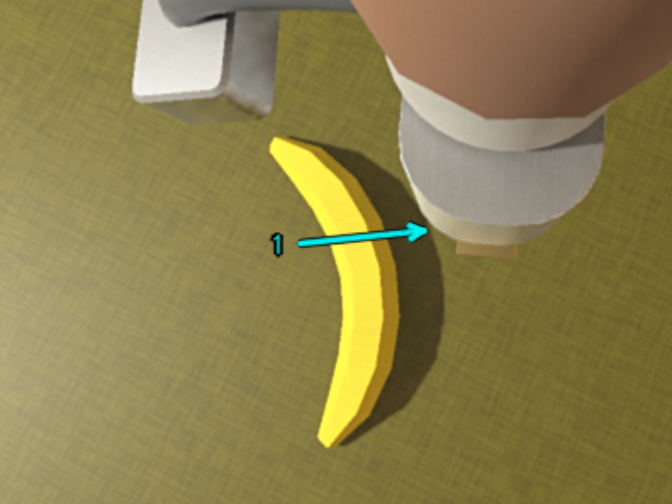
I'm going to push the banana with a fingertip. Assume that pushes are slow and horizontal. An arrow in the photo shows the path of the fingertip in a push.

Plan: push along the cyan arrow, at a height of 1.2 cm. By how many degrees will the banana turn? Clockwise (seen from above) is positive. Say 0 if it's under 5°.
41
